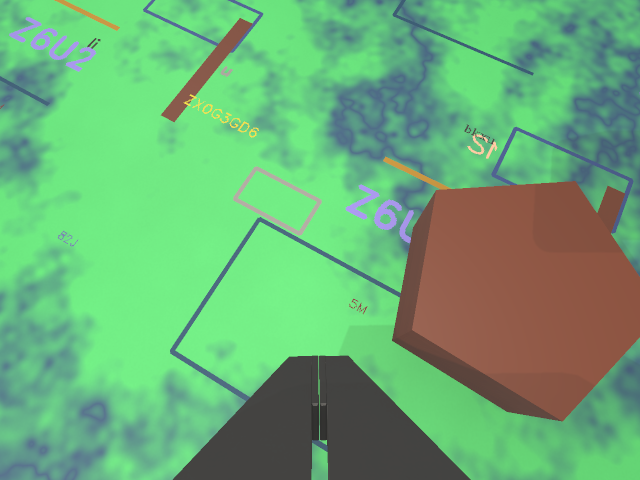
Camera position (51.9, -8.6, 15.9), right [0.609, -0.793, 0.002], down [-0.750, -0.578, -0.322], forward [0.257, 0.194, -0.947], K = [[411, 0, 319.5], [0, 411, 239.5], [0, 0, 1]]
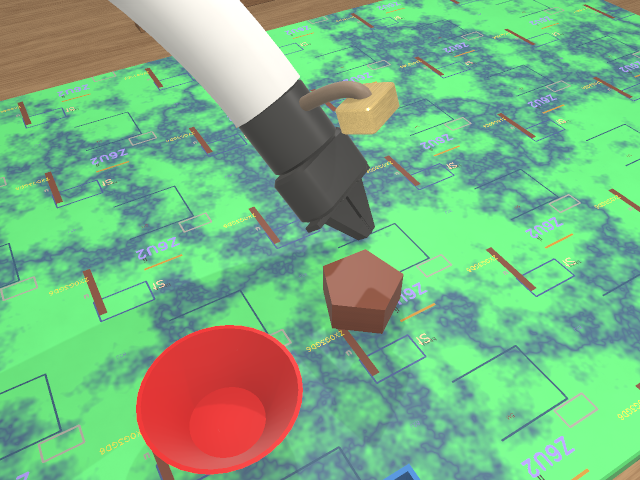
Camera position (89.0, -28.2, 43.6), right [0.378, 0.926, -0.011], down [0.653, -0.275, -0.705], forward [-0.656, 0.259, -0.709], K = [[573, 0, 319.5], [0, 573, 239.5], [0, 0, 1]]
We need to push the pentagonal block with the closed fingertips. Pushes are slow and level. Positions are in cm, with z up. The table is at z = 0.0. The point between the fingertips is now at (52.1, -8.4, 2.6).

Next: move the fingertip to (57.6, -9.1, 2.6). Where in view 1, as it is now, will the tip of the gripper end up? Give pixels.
(432, 248)

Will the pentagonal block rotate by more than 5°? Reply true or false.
true
